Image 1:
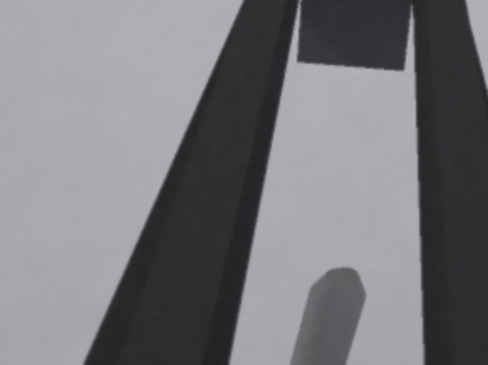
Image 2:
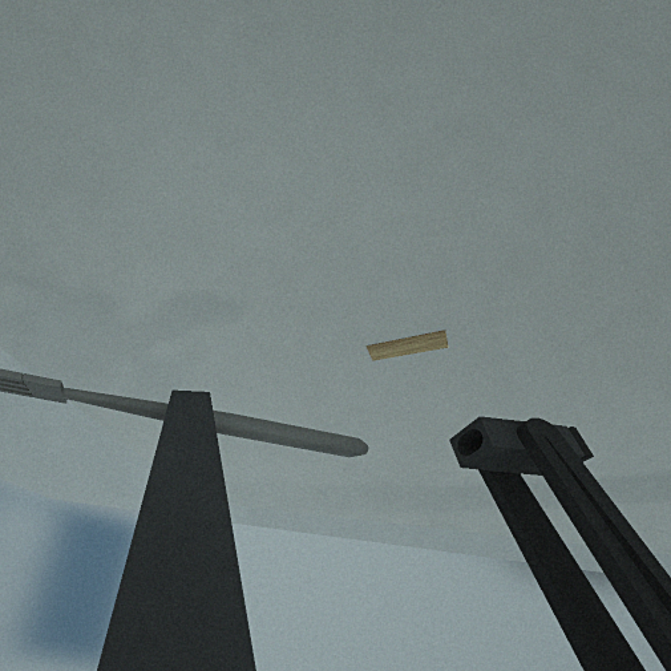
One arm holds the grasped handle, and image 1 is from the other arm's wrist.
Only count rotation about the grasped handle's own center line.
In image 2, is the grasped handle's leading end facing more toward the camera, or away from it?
Away
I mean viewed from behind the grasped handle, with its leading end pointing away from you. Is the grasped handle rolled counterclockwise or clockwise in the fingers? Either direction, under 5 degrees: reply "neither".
Clockwise
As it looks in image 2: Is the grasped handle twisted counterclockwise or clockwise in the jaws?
Clockwise
